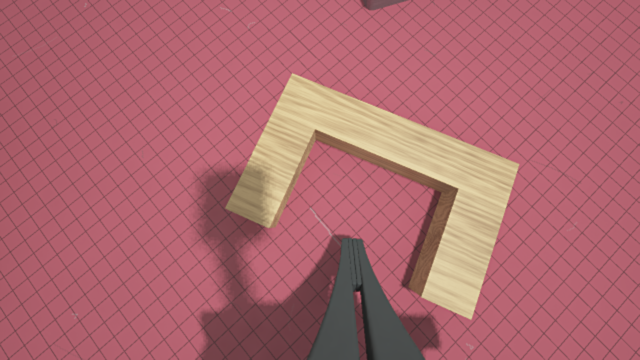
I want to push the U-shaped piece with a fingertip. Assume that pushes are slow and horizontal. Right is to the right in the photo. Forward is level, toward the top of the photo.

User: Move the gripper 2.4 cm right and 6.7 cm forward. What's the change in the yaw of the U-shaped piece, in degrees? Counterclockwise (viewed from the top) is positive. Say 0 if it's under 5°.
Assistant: 0

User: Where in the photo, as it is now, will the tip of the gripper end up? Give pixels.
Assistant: (388, 128)

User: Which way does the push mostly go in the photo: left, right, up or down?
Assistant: up

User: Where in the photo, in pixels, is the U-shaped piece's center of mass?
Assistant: (376, 172)

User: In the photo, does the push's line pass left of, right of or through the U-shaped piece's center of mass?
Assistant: Through it

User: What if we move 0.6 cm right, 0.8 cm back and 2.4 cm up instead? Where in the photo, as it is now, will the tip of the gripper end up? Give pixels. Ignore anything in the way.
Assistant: (372, 265)
